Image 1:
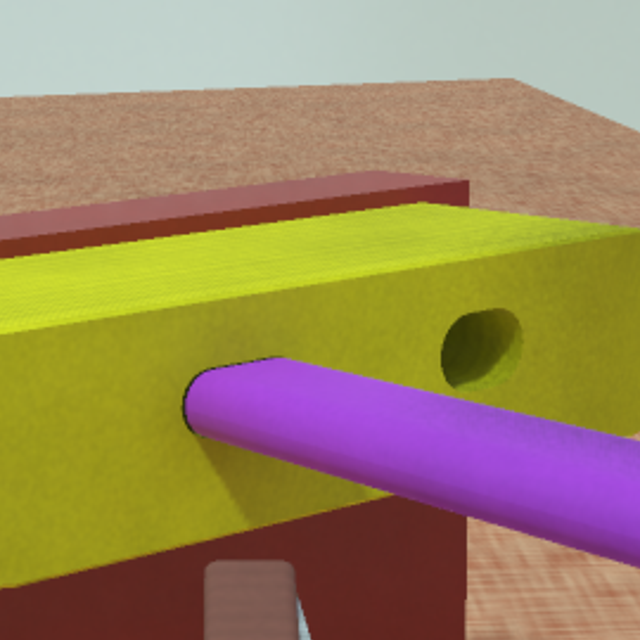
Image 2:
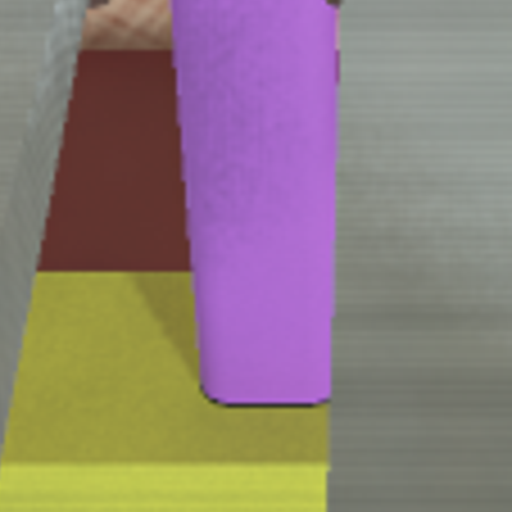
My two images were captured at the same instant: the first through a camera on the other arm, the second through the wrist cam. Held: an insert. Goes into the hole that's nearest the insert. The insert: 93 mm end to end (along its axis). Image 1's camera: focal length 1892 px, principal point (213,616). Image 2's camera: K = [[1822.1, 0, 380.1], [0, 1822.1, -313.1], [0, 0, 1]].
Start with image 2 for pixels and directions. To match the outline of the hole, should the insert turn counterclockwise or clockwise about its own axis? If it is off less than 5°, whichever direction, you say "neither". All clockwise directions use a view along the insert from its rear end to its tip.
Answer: neither
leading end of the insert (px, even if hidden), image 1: (243,396)
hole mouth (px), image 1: (242,397)
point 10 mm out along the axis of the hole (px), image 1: (307,414)
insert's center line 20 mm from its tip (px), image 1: (379,433)
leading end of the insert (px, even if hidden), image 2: (271,377)
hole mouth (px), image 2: (271,377)
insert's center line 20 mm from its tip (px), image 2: (264,236)
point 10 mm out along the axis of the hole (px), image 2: (267,309)
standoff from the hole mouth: 0.01 cm
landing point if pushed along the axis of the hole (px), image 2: (271,378)
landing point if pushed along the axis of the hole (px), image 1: (242,396)
